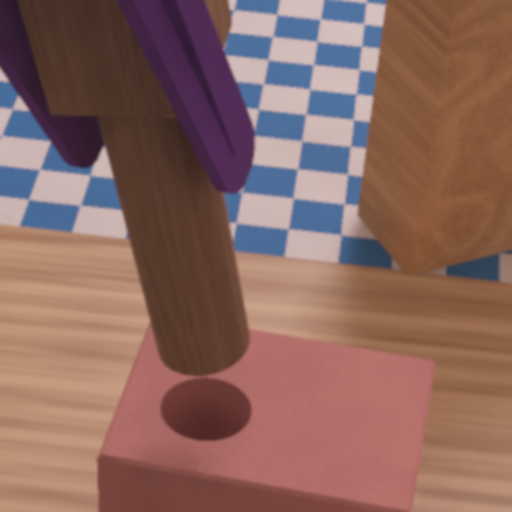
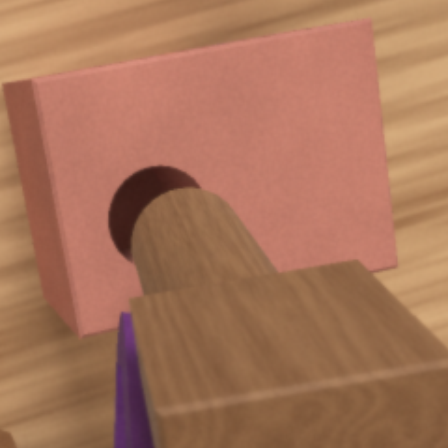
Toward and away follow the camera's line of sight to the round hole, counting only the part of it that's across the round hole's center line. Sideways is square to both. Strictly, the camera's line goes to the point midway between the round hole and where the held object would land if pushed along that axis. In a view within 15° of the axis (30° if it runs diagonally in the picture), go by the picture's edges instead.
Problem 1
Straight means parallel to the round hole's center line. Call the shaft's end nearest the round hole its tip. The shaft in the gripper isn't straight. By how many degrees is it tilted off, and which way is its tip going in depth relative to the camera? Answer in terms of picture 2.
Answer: 5°, tip away from the camera
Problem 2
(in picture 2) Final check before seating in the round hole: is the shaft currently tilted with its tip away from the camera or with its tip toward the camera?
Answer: It is tilted with its tip 5° away from the camera.
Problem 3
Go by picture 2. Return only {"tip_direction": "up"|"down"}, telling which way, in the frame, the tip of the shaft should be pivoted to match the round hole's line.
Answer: {"tip_direction": "down"}
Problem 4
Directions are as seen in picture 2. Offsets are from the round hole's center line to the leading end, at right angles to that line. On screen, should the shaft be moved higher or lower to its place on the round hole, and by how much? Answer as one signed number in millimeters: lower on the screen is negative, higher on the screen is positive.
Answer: +1.6 mm
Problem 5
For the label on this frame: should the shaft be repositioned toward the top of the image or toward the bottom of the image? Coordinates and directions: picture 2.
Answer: Top
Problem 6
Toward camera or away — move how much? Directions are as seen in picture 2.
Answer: 0.6 mm toward the camera.
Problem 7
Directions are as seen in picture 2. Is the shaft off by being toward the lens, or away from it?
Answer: Away from the lens, 0.6 mm.
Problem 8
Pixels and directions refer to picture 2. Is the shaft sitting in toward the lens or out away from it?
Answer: out
